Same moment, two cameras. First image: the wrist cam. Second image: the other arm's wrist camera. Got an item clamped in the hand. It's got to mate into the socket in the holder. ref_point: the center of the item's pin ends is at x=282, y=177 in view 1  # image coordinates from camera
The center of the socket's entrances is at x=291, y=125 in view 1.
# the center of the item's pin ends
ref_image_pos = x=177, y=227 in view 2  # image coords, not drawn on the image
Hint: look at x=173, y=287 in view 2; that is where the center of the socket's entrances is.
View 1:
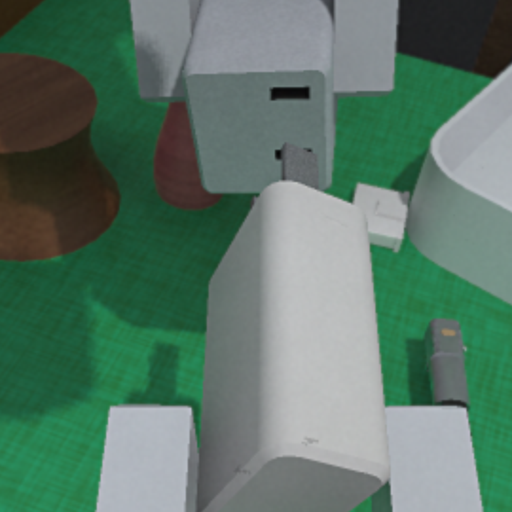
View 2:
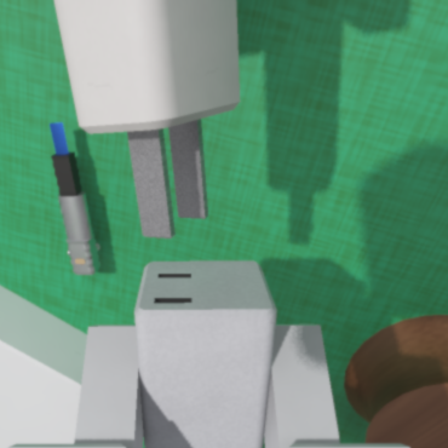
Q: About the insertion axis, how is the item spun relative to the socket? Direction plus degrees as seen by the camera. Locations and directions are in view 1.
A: CW 30°

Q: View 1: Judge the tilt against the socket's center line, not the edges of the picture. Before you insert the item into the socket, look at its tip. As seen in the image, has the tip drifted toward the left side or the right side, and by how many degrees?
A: The left side, 5 degrees

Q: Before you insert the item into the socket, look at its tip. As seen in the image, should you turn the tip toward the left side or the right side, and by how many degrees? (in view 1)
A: The right side, 5 degrees

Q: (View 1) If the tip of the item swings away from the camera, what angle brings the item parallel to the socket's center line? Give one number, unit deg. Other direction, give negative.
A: -1

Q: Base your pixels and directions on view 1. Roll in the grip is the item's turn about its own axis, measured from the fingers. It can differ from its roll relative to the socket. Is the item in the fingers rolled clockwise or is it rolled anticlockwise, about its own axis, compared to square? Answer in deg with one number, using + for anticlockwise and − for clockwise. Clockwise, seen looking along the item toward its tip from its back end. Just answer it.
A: -25

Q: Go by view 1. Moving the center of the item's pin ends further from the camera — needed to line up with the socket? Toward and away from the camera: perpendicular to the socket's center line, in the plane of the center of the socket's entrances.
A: no

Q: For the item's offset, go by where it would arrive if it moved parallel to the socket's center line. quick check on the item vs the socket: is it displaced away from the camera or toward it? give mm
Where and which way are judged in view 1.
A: away from the camera, 2.4 mm

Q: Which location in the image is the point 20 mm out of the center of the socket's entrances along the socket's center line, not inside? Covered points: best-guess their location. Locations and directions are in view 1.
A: x=282, y=199

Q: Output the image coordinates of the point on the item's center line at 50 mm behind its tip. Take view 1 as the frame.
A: x=285, y=408

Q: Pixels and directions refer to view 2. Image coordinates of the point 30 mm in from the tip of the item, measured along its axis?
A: x=156, y=40

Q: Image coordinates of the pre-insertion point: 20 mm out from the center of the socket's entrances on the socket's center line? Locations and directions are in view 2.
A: x=171, y=183

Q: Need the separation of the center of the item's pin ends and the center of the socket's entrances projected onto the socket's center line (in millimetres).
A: 11.6 mm

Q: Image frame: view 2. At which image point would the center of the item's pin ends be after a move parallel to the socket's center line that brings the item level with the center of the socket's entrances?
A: x=178, y=282

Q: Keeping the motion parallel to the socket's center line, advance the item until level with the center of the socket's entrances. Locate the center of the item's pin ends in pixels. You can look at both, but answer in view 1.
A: x=288, y=136
